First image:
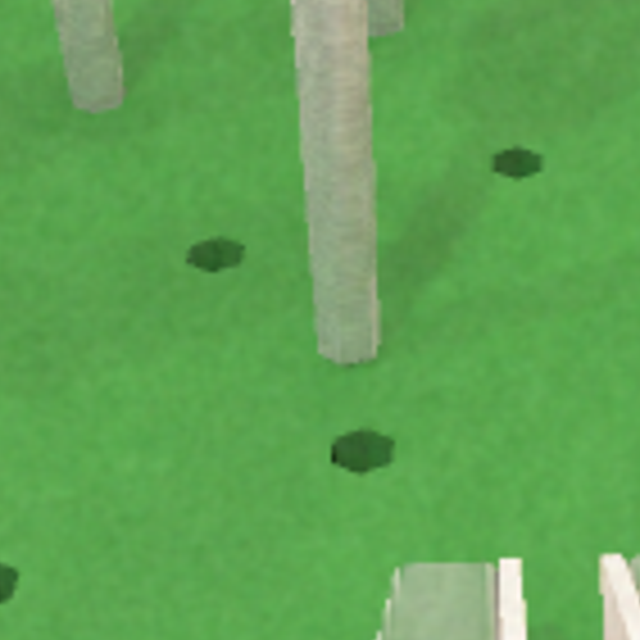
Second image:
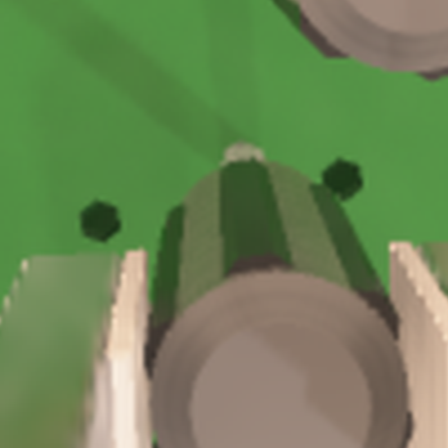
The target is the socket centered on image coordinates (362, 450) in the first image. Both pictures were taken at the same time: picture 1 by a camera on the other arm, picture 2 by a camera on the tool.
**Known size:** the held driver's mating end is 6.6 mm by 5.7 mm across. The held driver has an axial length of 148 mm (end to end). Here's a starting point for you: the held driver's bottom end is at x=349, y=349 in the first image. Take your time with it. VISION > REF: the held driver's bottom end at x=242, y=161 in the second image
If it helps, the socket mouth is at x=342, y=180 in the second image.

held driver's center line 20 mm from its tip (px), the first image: x=339, y=180
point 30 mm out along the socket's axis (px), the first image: x=342, y=186
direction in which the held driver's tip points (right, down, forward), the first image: [-0.02, 0.71, 0.70]
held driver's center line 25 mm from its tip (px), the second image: x=245, y=183
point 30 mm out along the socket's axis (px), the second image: x=360, y=212
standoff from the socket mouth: 0.6 mm
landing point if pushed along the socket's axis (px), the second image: x=242, y=161
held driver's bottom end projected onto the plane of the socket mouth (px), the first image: x=349, y=353
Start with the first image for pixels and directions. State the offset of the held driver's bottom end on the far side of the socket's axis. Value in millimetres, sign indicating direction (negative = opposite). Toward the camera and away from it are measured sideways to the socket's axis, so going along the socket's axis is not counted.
15.3
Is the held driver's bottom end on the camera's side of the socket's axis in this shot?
no
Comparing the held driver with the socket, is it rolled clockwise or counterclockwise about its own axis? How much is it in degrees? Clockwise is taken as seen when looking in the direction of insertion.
7.9 degrees clockwise
